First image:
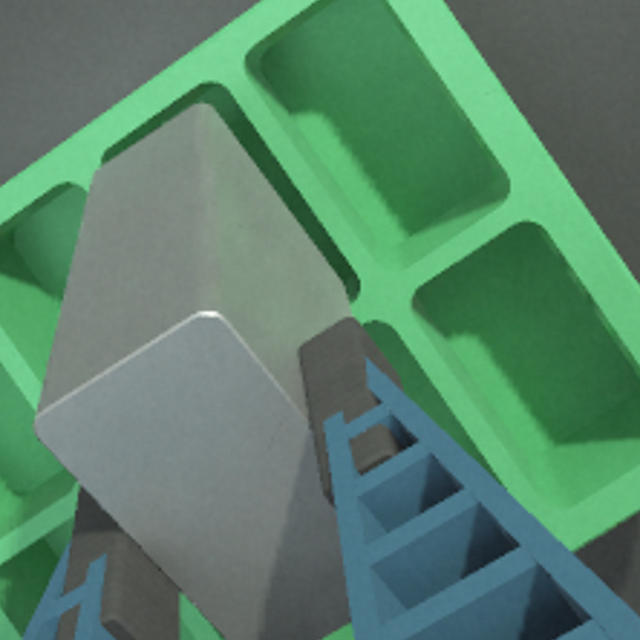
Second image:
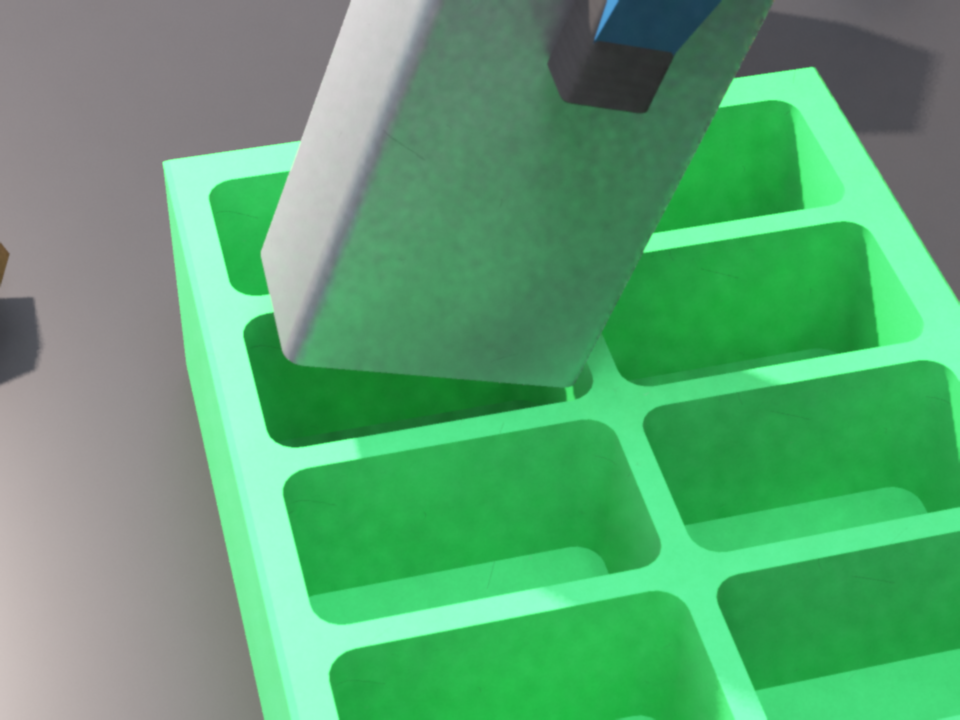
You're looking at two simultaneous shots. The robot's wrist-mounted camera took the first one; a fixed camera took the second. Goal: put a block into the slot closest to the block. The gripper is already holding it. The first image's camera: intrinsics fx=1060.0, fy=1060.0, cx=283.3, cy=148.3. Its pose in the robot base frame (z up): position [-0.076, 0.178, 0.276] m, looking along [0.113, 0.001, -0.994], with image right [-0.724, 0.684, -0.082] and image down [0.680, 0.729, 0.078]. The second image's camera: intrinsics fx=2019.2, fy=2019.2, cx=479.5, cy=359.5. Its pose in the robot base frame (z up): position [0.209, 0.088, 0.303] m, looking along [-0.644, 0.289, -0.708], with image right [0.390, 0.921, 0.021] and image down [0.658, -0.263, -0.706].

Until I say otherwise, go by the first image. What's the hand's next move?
Swing the block's back end 9 degrees left and 16 degrees toward the top of the picture, pivoting on its tip. Then guide it straight in.
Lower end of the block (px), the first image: [221, 236]
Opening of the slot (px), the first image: [229, 226]
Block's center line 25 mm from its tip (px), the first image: [225, 292]
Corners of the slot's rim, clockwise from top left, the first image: [90, 160], [216, 71], [370, 293], [242, 377]
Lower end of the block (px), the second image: [418, 317]
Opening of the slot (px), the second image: [416, 356]
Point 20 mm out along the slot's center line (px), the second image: [416, 274]
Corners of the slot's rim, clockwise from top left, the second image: [238, 317], [547, 267], [600, 395], [271, 452]
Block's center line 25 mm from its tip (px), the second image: [465, 211]
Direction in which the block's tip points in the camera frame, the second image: [-0.33, 0.70, 0.63]
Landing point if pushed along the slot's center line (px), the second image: [418, 357]
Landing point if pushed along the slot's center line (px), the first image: [228, 228]
